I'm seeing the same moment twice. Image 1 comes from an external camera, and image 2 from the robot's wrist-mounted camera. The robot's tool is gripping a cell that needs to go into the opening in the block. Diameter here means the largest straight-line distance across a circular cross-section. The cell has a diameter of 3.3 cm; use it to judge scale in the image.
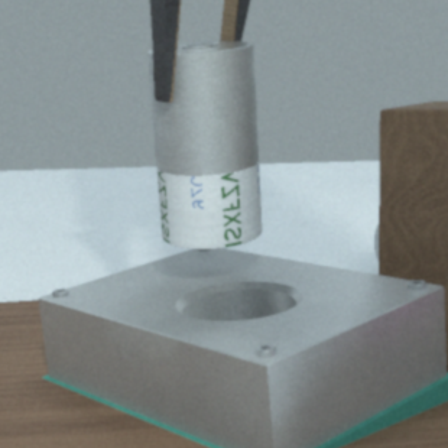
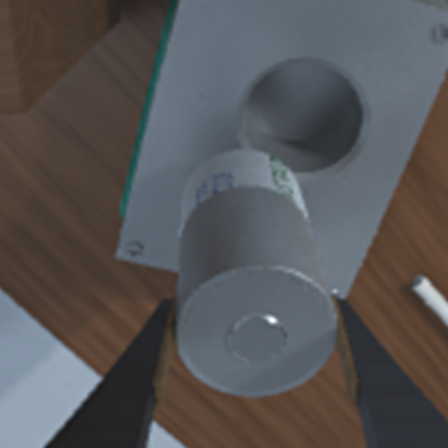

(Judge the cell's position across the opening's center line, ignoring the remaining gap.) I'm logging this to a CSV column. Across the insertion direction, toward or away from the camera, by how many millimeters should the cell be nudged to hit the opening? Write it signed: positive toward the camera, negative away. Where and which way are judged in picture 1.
24.6
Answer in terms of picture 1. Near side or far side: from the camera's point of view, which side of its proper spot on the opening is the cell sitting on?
Far side
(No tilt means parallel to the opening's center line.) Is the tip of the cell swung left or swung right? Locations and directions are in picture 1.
It's swung left.
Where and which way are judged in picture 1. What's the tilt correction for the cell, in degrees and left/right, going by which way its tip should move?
2° right
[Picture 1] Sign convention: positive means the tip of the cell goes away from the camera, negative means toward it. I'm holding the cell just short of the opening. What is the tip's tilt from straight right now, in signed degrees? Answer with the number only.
4
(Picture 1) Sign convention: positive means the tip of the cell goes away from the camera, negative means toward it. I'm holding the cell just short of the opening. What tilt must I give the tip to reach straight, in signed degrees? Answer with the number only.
-4
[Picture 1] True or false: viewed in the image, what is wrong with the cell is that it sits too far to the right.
False
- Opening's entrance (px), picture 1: x=238, y=300
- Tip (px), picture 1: x=212, y=234
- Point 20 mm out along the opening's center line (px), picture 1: x=233, y=236
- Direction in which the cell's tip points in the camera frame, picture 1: [0.08, 0.95, 0.29]
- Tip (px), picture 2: x=241, y=204
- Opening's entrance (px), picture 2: x=303, y=122
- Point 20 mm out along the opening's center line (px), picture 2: x=310, y=151
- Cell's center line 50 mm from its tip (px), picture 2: x=253, y=306
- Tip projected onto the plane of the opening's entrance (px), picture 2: x=241, y=178
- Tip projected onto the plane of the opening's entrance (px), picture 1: x=216, y=279
